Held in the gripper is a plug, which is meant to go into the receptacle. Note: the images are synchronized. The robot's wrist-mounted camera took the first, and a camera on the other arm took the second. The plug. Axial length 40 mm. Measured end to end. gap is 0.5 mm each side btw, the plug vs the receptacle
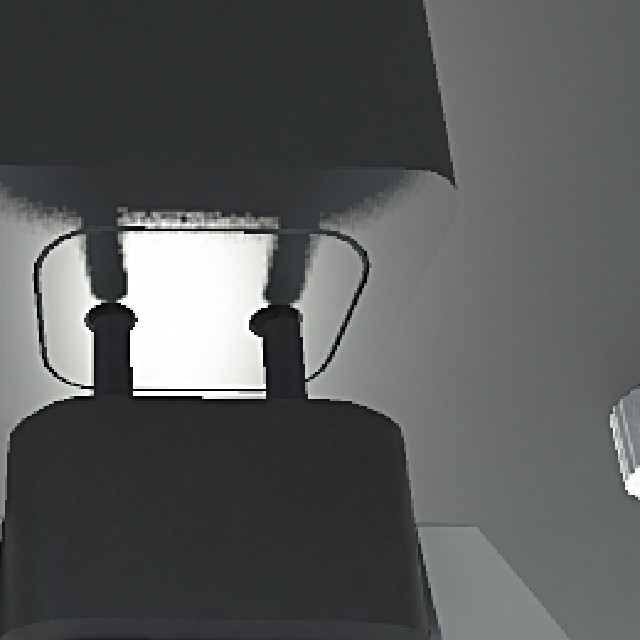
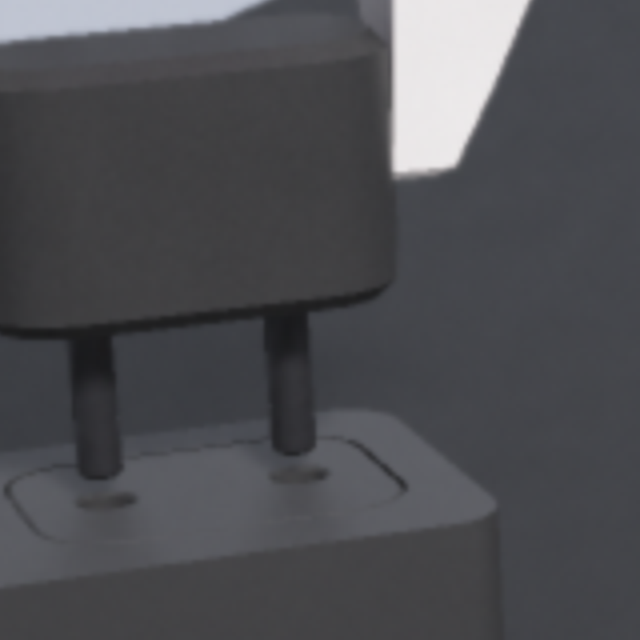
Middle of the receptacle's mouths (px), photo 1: (193, 321)
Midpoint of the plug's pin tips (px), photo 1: (196, 323)
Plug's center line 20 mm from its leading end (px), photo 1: (202, 483)
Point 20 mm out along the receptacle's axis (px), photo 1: (198, 475)
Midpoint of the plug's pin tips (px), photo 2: (198, 462)
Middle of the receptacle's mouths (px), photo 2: (203, 487)
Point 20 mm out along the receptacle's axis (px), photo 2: (187, 281)
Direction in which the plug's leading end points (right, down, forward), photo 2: [0.05, 0.93, 0.36]
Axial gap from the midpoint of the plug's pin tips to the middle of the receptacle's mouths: 0.2 cm
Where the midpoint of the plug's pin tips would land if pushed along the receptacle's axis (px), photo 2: (200, 482)
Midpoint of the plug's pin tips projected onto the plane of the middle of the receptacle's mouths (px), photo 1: (196, 309)
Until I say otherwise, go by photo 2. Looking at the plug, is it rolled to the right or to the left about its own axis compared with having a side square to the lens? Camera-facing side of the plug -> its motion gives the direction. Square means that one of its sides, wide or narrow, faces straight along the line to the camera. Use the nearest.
Right
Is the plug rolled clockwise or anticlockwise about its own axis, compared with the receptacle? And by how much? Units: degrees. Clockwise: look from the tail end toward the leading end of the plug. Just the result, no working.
1° clockwise
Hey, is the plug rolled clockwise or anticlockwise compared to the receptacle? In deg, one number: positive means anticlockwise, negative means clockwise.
-1
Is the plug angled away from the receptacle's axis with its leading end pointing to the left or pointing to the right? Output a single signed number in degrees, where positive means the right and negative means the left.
0
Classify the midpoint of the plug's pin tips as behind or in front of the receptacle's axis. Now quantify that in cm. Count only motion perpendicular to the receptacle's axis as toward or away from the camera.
0.2 cm behind
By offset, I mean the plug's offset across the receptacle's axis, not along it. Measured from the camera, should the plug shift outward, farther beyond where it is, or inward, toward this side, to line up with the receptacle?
Inward
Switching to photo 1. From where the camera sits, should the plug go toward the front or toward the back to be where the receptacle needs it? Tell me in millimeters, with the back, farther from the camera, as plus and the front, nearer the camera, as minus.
+2 mm
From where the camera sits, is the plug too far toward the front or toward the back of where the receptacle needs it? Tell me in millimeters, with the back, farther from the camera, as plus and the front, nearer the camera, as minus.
-2 mm
